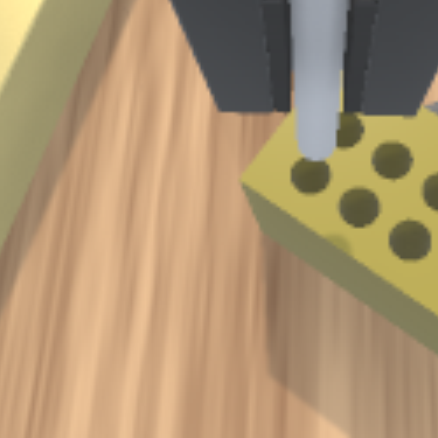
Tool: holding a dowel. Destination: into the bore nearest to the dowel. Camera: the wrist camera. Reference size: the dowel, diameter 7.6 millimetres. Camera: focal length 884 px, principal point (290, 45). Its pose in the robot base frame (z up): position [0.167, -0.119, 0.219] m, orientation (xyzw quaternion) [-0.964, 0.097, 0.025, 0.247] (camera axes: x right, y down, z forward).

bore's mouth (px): (310, 175)
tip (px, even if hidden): (316, 143)
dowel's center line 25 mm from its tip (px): (317, 100)
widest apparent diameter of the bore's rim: 41 px
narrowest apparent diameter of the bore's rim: 38 px
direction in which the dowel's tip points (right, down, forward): [0.02, 0.39, 0.92]
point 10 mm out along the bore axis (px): (307, 158)
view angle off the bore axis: 20 degrees
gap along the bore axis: 17.6 mm
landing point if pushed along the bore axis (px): (322, 173)
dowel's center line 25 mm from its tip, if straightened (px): (306, 88)
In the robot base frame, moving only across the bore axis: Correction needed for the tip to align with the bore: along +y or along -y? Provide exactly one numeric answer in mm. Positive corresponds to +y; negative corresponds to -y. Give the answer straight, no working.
+0.3
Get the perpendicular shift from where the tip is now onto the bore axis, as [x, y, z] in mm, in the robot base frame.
[-2.5, 0.3, 0.0]
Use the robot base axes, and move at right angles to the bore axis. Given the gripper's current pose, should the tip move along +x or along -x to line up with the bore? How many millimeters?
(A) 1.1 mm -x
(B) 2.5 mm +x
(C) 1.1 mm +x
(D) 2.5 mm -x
D
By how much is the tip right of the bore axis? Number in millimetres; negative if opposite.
+2.5
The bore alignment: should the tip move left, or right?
left
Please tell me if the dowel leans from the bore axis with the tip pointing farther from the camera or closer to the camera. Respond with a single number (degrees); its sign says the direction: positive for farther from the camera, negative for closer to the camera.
+6
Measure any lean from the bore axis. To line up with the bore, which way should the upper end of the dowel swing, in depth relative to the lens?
Away from the lens
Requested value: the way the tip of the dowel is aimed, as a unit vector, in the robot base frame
[-0.06, 0.10, -0.99]
